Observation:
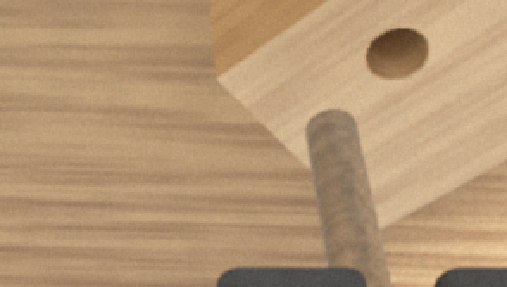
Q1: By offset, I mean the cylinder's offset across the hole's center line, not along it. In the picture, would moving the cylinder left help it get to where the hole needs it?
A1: No
